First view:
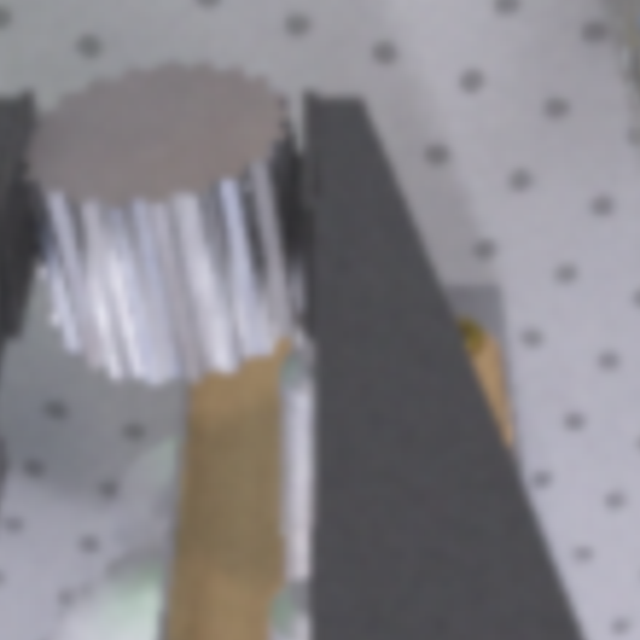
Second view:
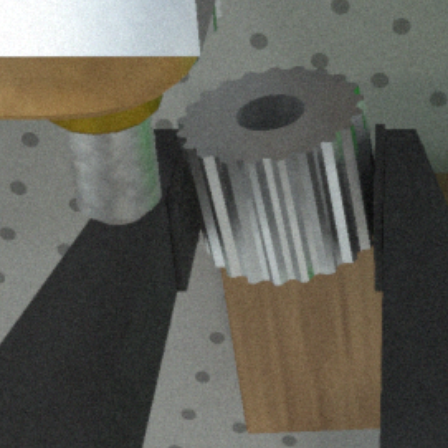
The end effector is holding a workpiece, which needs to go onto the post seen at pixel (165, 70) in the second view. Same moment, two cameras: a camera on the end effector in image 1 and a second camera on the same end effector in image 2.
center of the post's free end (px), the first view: (325, 355)
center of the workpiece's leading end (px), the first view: (188, 301)
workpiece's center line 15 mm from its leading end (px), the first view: (160, 162)
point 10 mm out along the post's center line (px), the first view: (325, 267)
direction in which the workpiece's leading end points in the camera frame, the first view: [0.12, 0.83, 0.55]
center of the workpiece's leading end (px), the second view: (270, 112)
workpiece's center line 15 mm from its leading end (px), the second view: (290, 209)
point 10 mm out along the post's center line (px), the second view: (173, 139)
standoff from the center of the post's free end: 6.1 mm
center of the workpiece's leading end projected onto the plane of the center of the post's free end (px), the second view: (267, 69)
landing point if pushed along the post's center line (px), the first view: (191, 354)
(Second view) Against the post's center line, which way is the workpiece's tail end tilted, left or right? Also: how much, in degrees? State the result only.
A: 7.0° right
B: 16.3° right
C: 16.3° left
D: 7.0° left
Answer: A
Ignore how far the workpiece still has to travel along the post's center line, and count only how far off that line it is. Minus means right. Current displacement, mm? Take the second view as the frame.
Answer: -12.4 mm
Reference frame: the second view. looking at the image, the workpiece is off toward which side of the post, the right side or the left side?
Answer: the right side
